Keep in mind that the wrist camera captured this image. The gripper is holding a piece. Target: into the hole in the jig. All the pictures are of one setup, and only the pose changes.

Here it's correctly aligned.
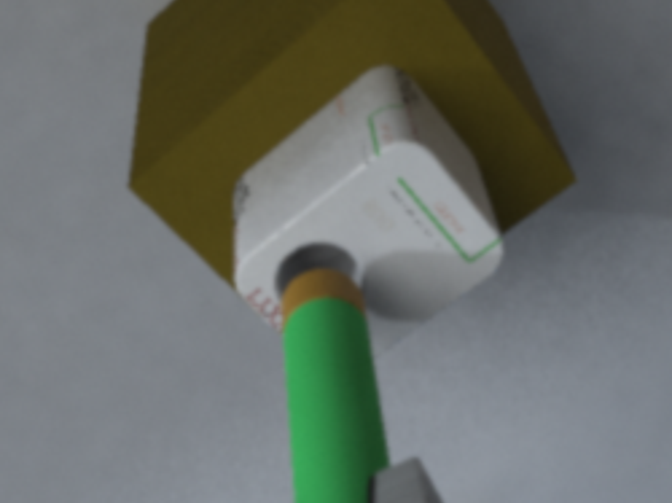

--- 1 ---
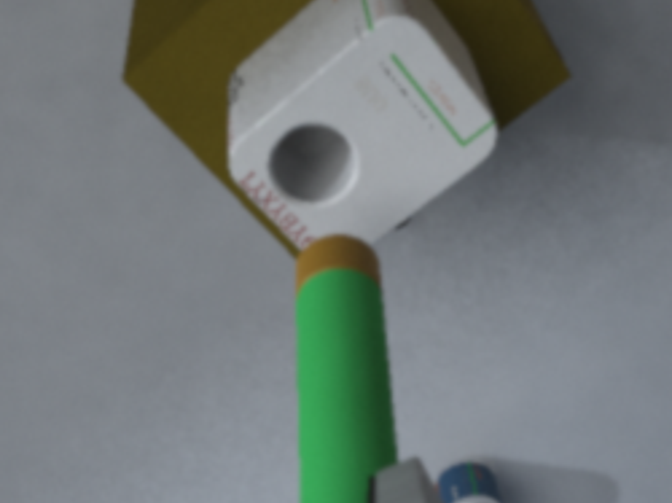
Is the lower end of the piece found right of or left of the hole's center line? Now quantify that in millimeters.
right, 2.2 mm

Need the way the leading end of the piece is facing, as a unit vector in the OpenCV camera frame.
[-0.03, -0.76, 0.65]

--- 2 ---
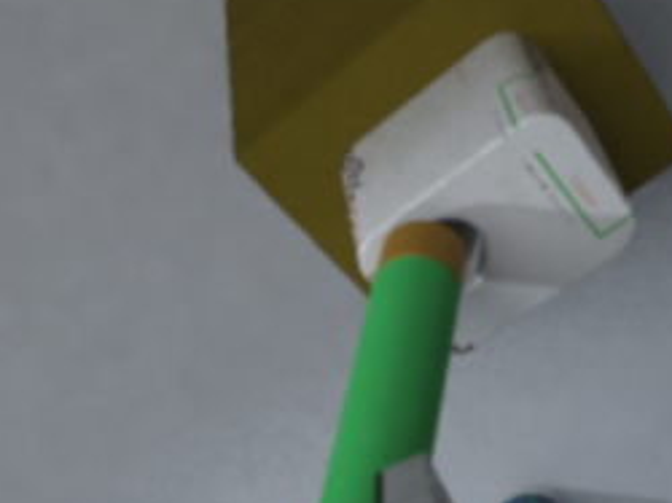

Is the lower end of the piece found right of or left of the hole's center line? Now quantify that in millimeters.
left, 3.7 mm

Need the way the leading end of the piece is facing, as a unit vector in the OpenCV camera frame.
[0.18, -0.78, 0.60]

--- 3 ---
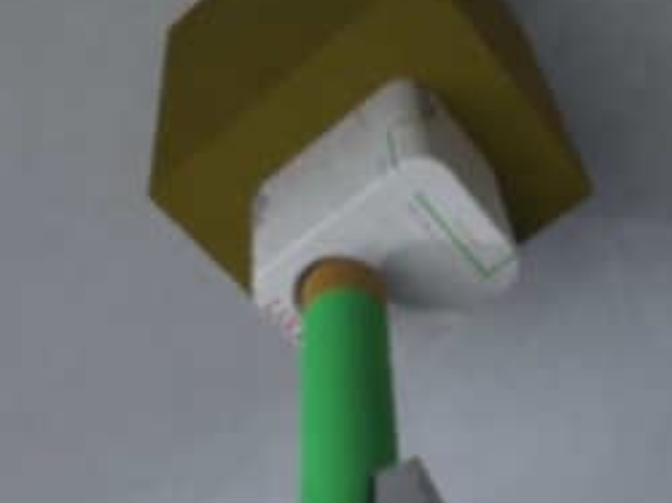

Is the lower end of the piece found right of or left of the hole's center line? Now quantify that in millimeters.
right, 1.7 mm

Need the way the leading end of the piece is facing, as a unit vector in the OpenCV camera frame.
[-0.01, -0.70, 0.71]

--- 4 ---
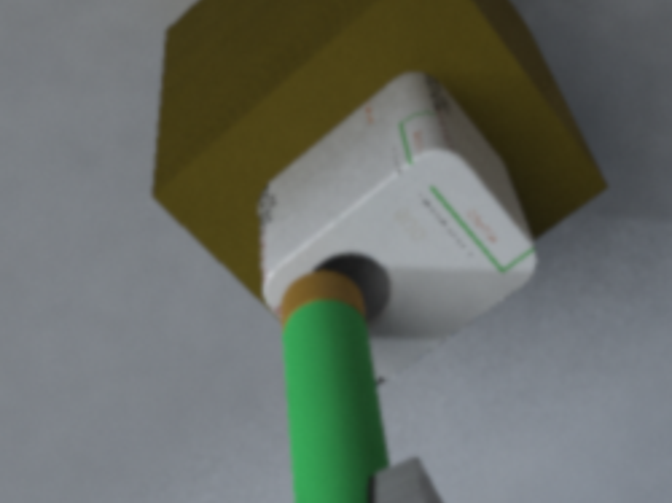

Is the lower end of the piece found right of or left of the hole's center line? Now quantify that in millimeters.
left, 6.2 mm

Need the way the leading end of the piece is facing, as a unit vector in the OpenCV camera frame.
[-0.06, -0.68, 0.73]

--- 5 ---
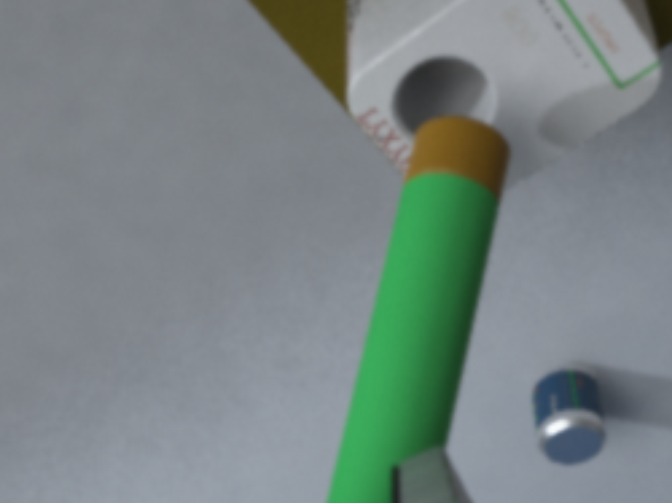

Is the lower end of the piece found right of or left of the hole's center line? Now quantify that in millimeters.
right, 2.9 mm

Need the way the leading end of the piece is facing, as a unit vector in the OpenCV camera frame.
[0.23, -0.94, 0.24]
